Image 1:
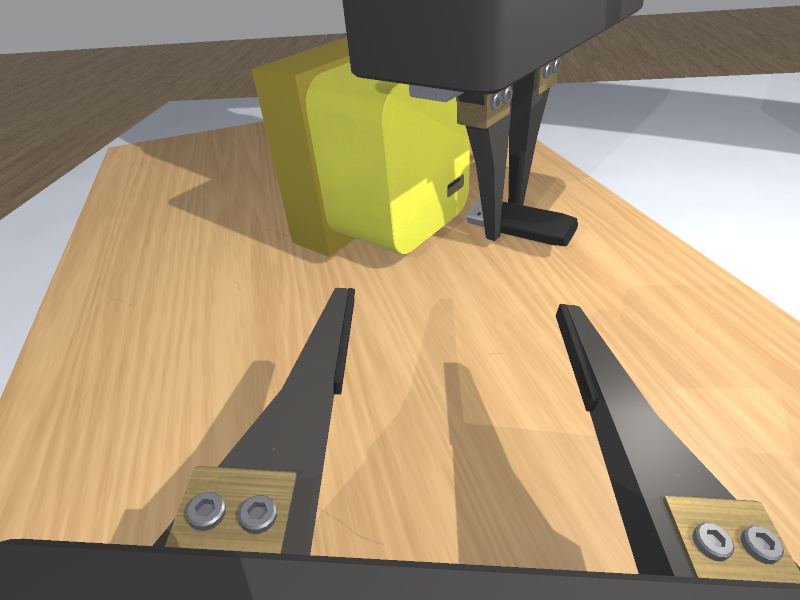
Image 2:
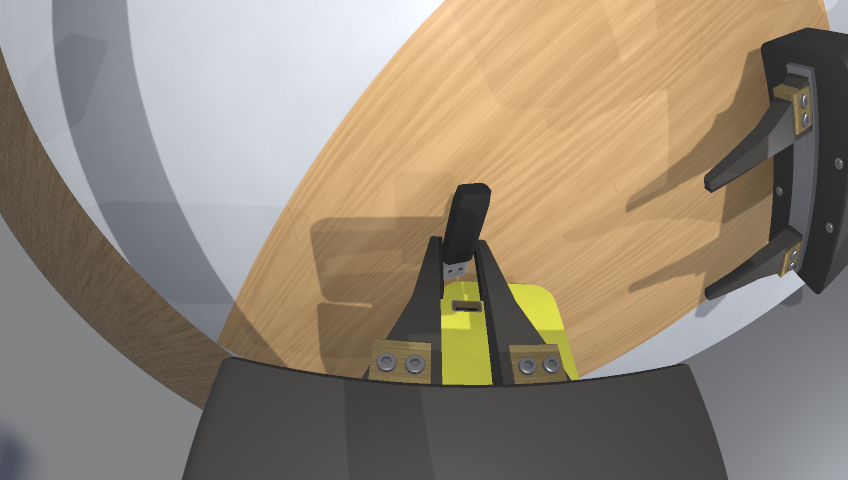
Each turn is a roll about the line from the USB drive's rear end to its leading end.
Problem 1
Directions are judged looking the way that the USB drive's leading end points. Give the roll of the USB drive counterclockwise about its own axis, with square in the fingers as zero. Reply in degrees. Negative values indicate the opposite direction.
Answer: 21

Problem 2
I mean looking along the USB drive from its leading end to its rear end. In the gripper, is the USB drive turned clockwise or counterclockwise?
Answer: Clockwise
